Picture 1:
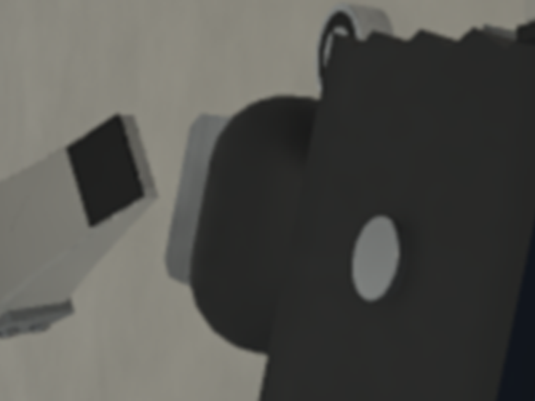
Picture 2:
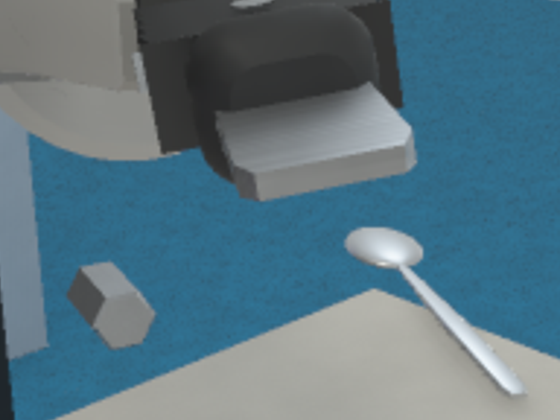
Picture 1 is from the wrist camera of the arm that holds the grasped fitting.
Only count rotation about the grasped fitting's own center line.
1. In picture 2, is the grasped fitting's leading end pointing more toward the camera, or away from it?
Toward

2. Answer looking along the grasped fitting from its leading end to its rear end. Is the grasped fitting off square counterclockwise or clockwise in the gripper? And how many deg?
Counterclockwise, 8 degrees

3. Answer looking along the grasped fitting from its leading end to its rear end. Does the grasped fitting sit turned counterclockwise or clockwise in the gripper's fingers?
Counterclockwise

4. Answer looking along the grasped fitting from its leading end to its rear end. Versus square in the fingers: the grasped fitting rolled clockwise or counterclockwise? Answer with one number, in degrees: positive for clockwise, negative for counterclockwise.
-8

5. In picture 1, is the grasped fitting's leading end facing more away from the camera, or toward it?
Away
